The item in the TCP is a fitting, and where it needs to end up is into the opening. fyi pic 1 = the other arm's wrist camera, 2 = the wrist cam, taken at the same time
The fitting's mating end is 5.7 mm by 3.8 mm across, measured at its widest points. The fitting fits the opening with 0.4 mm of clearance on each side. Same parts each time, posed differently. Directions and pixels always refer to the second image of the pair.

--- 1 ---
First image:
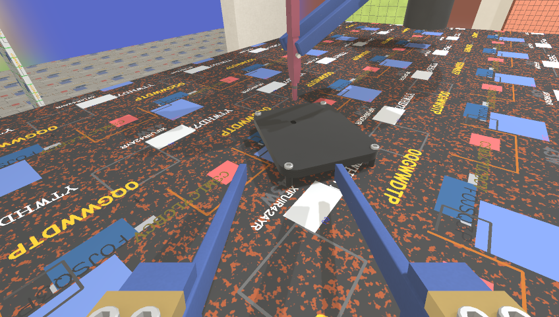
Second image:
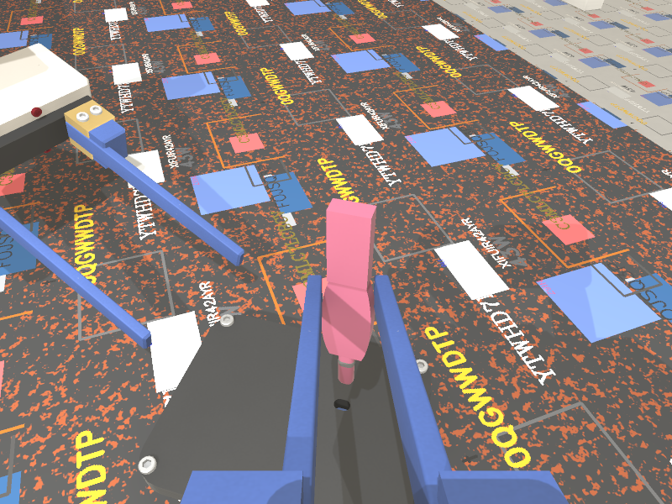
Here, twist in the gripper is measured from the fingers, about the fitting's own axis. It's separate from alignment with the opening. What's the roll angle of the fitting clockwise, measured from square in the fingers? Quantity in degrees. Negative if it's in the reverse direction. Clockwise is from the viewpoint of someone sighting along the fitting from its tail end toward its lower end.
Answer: 17
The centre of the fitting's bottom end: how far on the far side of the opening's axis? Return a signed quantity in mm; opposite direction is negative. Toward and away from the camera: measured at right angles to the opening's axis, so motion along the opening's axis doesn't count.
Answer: -2

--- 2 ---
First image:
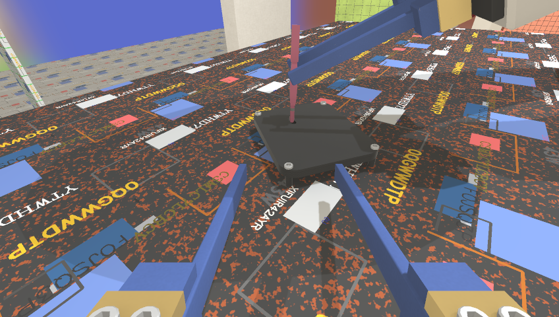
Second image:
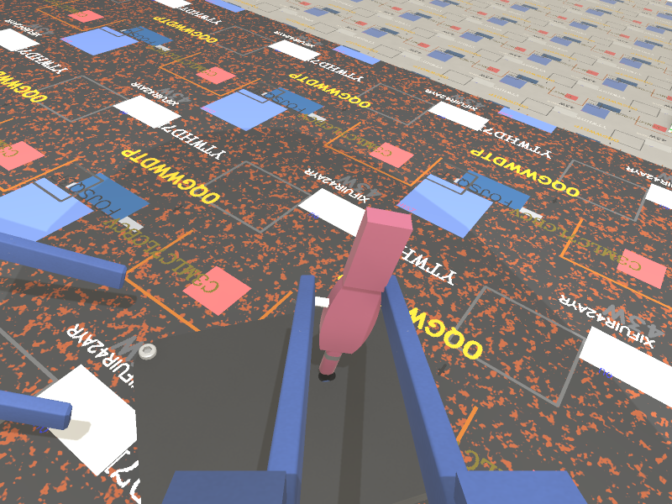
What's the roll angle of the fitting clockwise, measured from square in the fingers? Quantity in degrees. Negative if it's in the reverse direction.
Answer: 1
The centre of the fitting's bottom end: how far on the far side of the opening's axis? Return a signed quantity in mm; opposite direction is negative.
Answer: 1

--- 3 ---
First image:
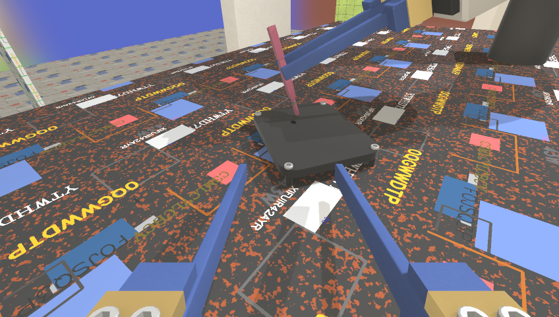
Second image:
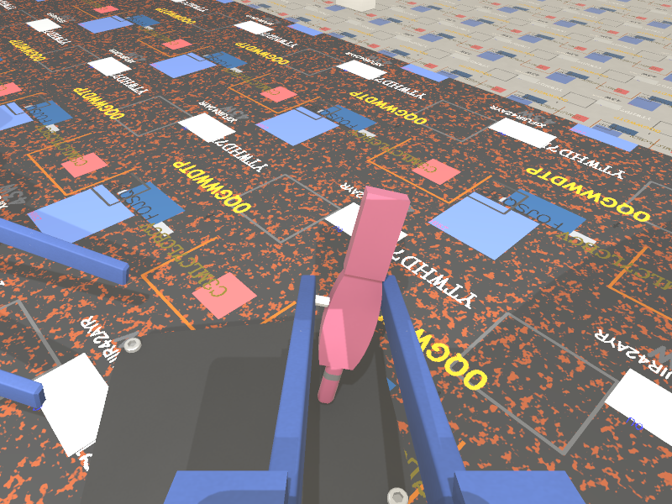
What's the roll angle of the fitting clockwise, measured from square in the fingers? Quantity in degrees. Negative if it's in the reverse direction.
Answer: -2
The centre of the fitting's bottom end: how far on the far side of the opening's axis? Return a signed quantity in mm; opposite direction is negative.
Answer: -7

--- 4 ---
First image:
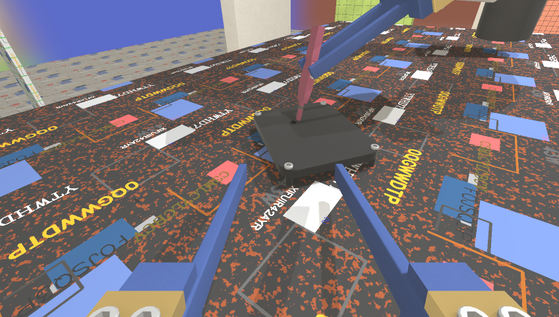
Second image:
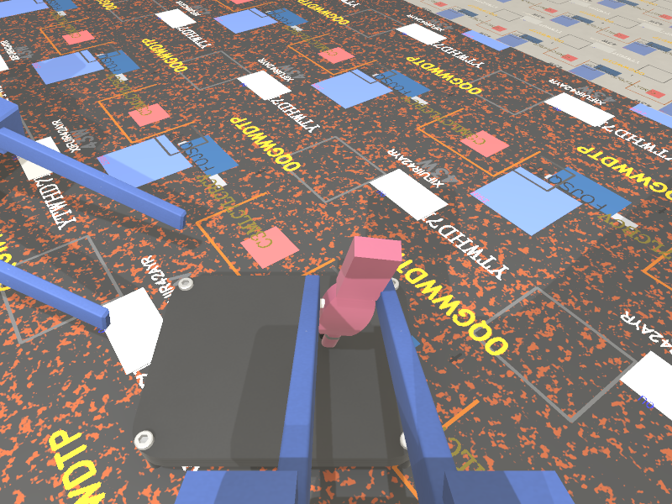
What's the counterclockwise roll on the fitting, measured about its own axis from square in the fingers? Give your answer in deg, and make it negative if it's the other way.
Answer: -1
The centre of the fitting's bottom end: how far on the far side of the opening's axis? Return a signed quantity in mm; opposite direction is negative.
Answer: -5
